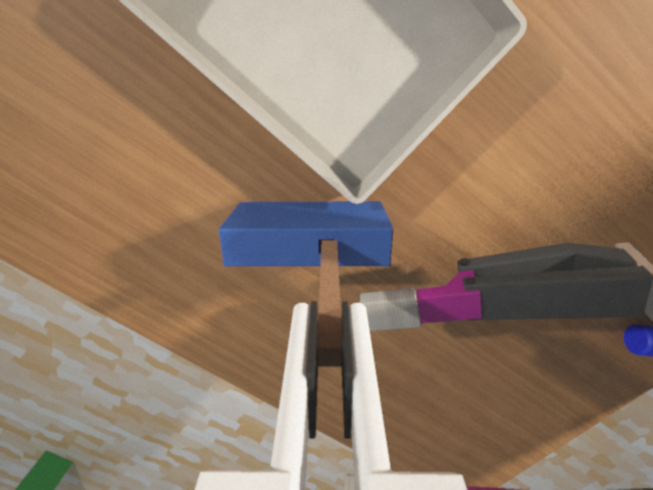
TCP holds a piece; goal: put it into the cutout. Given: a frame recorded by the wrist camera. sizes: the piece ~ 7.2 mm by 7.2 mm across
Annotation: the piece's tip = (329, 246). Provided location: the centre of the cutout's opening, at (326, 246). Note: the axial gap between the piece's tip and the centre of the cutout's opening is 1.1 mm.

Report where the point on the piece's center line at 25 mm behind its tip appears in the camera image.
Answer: (329, 271)

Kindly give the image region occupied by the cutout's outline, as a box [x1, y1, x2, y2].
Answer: [318, 239, 334, 253]

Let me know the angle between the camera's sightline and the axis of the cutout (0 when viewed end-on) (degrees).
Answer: 24°

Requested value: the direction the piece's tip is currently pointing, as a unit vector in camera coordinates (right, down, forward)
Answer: [0.02, -0.40, 0.92]

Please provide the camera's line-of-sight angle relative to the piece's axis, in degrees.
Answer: 24°

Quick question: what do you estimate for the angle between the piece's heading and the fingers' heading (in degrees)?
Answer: 3°

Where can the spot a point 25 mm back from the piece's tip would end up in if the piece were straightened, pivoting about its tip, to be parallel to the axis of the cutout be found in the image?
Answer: (329, 271)

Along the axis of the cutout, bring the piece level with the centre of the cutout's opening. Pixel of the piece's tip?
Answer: (329, 246)
